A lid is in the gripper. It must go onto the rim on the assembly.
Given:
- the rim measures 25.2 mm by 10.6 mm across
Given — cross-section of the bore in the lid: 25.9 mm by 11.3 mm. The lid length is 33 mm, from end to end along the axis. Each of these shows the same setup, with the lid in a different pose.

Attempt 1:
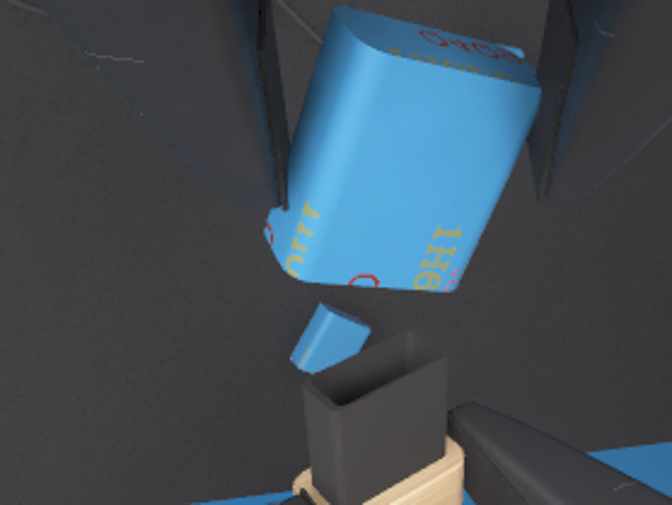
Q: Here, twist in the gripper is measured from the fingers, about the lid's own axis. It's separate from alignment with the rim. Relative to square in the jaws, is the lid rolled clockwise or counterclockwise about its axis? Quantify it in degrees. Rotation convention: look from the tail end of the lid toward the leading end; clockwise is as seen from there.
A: 21 deg counterclockwise
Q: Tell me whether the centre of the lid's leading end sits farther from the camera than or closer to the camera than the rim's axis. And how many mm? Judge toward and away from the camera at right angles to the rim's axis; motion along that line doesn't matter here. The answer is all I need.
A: 2.9 mm closer
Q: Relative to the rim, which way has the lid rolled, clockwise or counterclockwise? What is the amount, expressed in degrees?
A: 14 deg clockwise
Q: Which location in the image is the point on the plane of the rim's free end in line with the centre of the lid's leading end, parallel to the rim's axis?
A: [367, 378]

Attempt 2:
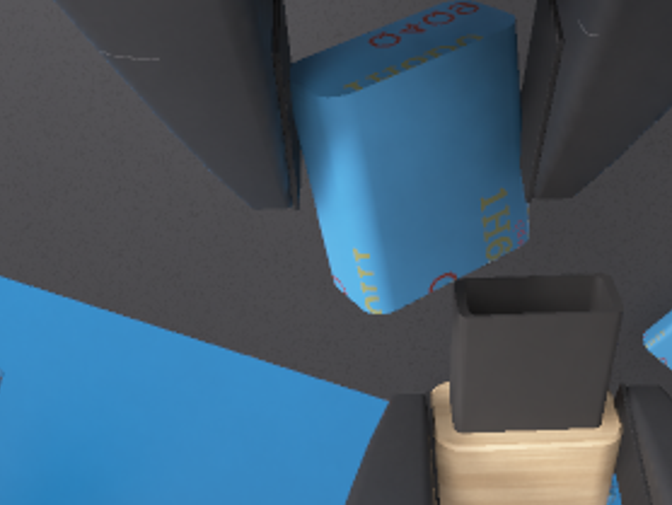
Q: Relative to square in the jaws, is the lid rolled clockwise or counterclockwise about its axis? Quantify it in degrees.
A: 30 deg counterclockwise
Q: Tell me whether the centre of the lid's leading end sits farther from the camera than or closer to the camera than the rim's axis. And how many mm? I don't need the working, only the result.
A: 0.0 mm
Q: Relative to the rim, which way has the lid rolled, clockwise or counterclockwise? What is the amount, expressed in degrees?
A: 30 deg counterclockwise
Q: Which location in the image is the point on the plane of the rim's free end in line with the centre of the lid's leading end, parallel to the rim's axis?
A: [431, 289]
